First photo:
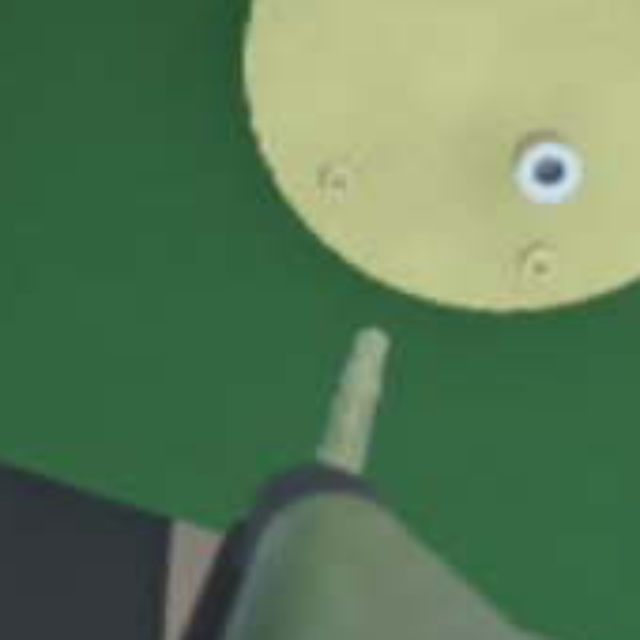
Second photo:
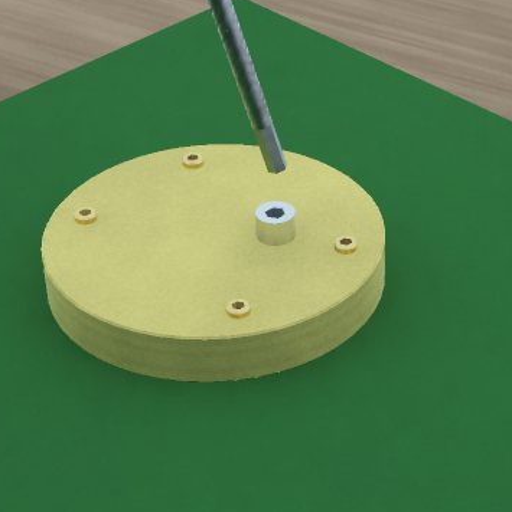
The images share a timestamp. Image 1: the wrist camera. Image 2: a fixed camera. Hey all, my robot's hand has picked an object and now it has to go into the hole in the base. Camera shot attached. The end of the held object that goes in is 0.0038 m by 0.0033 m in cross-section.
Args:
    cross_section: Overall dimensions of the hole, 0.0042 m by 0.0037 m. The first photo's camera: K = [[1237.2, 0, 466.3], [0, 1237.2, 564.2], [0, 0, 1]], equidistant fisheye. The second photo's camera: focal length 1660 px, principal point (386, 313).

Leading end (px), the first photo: (372, 342)
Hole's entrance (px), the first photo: (549, 172)
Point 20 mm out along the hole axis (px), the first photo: (576, 232)
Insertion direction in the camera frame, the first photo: [-0.10, -0.62, 0.78]
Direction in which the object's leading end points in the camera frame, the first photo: [0.00, -0.43, 0.90]
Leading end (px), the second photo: (277, 168)
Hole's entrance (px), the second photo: (275, 212)
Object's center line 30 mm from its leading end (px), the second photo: (228, 27)
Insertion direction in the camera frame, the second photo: [-0.01, 0.79, 0.61]
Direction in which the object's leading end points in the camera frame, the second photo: [0.24, 0.75, 0.61]
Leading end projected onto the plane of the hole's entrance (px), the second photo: (281, 286)
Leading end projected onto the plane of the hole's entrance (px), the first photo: (364, 247)
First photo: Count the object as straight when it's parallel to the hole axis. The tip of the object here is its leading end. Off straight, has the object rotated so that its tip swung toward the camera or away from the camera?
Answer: Away from the camera
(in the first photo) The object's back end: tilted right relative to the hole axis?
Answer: No
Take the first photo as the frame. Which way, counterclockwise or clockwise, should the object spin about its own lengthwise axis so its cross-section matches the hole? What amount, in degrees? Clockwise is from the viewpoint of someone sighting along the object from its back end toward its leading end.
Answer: Unclear from this view: somewhere between 3.0 deg clockwise and 28.0 deg counterclockwise. I'd look again from closer, or from another side.
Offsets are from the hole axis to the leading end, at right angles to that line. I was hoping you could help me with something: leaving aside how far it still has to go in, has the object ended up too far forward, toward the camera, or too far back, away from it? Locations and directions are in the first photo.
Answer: back
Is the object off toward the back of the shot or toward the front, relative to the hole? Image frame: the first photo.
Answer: Toward the back
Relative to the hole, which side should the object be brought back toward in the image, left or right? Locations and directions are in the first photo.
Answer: Right
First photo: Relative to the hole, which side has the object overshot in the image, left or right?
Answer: Left
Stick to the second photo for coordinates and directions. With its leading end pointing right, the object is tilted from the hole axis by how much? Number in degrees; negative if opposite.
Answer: 14.4
